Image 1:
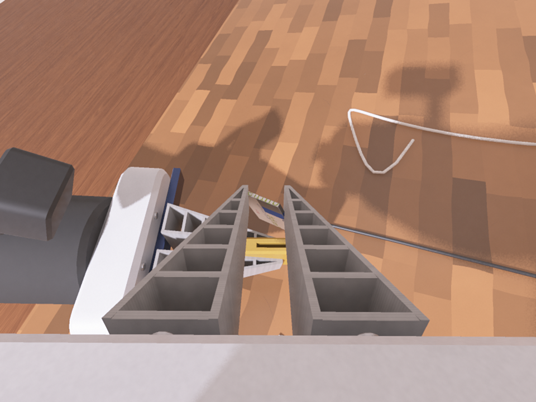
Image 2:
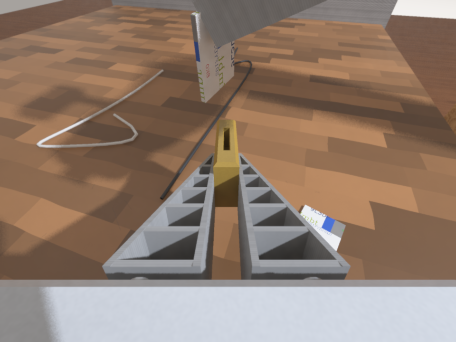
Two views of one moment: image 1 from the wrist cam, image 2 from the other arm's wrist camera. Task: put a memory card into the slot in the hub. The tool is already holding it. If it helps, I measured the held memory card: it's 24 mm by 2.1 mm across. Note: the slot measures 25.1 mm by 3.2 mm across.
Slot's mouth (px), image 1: (275, 245)
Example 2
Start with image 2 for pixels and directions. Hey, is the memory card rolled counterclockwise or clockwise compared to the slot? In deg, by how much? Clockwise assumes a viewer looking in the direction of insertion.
31° clockwise
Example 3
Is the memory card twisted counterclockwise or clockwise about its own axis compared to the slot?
Clockwise
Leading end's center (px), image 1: (276, 224)
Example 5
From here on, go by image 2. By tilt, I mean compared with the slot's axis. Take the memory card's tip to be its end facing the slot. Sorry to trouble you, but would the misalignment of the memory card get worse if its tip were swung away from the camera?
Yes
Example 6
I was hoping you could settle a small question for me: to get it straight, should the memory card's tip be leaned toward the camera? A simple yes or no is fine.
Yes
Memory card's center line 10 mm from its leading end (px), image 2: (217, 66)
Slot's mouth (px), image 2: (226, 137)
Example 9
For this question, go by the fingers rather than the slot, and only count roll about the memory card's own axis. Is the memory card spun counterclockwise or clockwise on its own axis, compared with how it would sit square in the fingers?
Clockwise
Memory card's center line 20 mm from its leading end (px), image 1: (265, 208)
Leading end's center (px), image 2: (218, 88)
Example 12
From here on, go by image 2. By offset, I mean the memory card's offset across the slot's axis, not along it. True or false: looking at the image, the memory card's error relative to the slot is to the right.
False
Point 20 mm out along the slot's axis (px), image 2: (226, 99)
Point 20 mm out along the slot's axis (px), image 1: (276, 233)
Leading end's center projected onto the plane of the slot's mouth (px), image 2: (219, 137)
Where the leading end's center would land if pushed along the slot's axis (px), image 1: (275, 240)
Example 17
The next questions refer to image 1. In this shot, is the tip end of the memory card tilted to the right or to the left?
It's tilted to the right.
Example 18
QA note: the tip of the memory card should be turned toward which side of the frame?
Left
